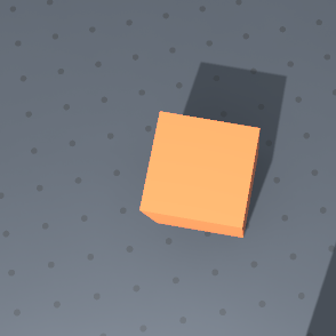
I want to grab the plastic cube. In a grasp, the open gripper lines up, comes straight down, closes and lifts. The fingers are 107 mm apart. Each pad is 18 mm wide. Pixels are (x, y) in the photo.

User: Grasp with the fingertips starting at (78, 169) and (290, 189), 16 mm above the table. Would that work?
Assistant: Yes.
